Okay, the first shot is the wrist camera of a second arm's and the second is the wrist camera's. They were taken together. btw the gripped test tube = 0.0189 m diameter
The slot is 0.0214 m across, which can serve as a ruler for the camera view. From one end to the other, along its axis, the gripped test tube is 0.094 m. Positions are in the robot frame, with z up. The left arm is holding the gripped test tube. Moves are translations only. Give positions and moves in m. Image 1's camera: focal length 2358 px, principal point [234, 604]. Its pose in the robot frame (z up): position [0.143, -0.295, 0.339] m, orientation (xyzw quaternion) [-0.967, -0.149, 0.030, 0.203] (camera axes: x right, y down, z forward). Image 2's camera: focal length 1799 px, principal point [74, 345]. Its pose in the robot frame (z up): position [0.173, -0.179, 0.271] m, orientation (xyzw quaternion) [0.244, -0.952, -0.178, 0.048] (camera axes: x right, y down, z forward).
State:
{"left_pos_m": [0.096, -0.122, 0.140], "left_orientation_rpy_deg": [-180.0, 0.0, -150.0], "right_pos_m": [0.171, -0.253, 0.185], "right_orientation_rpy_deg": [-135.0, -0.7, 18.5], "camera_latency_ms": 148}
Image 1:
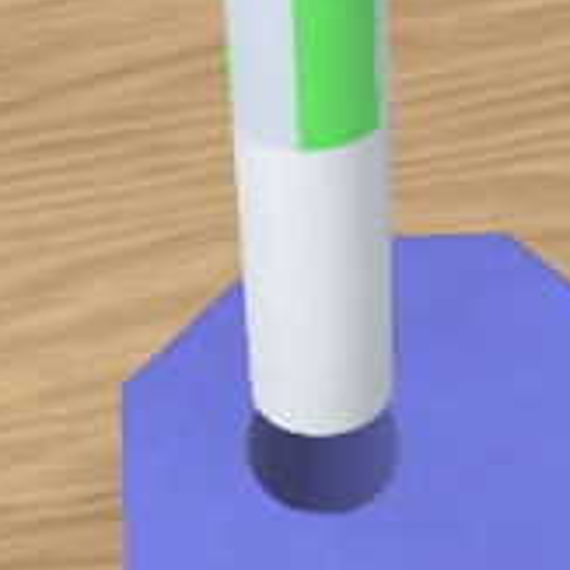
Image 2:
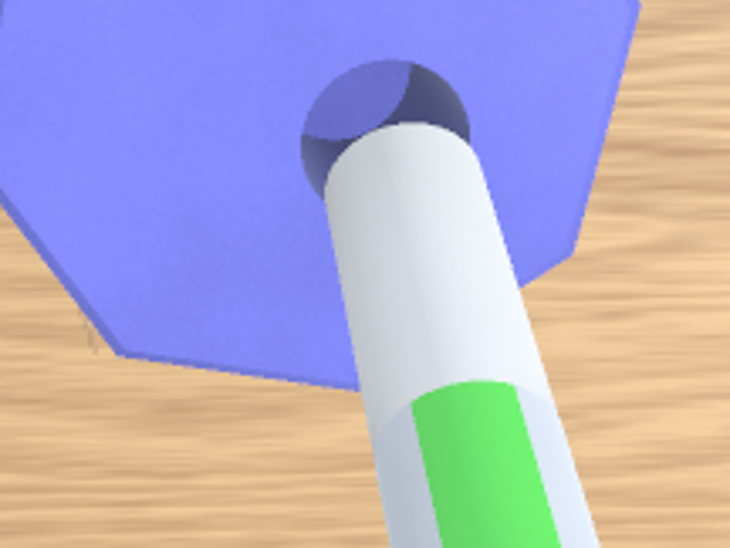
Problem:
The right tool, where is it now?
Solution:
[0.171, -0.253, 0.185]
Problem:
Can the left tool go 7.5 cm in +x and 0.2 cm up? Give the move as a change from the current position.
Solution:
[0.075, 0.000, 0.002]
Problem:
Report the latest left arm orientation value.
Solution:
[-180.0, 0.0, -150.0]
